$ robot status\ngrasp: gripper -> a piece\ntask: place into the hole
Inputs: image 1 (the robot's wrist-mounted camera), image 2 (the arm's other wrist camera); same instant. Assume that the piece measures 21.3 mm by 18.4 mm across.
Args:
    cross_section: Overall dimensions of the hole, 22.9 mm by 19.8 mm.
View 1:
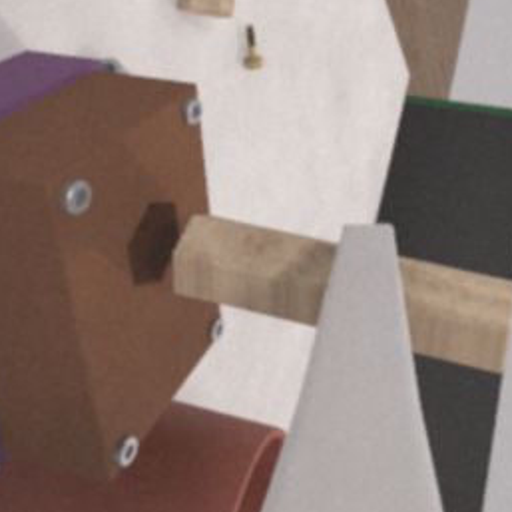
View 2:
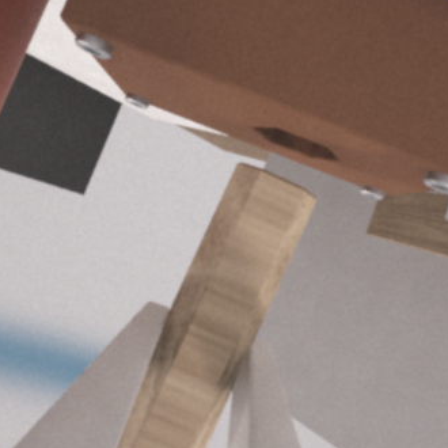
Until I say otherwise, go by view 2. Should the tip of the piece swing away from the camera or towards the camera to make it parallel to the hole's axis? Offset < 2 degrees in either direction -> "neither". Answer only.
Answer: neither
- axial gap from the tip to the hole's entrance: 9.3 mm
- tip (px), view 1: (191, 251)
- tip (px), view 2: (278, 179)
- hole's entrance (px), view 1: (156, 243)
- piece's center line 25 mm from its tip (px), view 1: (286, 274)
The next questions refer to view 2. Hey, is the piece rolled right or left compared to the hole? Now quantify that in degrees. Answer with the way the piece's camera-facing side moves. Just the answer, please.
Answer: 2 degrees right
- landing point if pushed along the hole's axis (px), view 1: (157, 245)
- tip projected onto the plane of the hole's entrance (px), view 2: (291, 143)
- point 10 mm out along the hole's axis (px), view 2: (281, 183)
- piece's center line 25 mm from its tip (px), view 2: (235, 274)
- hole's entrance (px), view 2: (295, 144)
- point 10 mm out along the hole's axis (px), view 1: (192, 250)
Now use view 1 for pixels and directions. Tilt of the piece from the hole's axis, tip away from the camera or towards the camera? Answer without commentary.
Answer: towards
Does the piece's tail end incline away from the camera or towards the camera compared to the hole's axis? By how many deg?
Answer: 4 degrees away
